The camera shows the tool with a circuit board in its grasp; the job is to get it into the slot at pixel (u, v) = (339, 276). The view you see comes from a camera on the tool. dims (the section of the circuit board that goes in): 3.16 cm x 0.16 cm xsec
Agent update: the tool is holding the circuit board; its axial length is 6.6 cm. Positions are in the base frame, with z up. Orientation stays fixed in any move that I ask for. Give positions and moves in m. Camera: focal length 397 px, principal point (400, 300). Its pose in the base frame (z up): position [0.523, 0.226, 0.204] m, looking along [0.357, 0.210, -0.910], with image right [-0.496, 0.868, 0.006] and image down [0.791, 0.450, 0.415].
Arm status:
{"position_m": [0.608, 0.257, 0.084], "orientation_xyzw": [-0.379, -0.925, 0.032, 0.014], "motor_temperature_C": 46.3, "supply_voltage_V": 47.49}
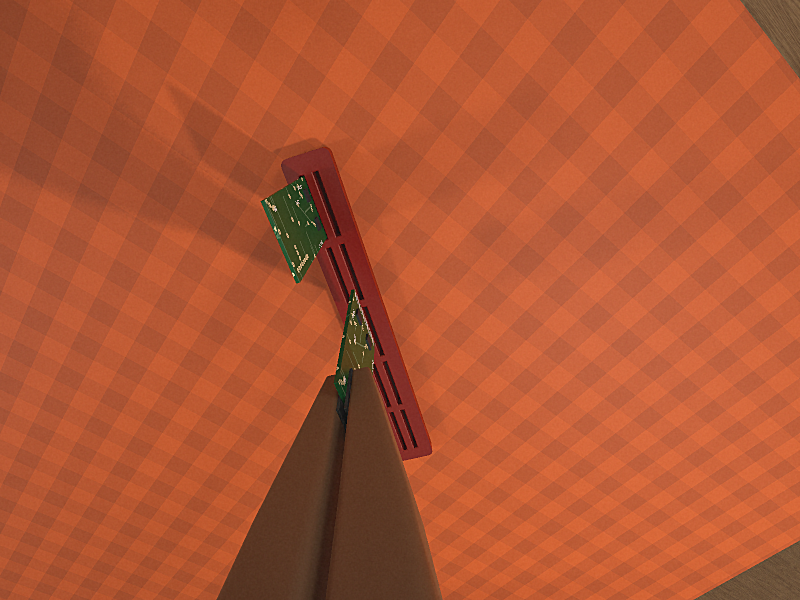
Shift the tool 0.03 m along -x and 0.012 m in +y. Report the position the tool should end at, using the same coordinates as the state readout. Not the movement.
[0.578, 0.269, 0.084]
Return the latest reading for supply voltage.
47.49 V
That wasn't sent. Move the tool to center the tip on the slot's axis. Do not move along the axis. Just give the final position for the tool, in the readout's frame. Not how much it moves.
[0.606, 0.239, 0.084]
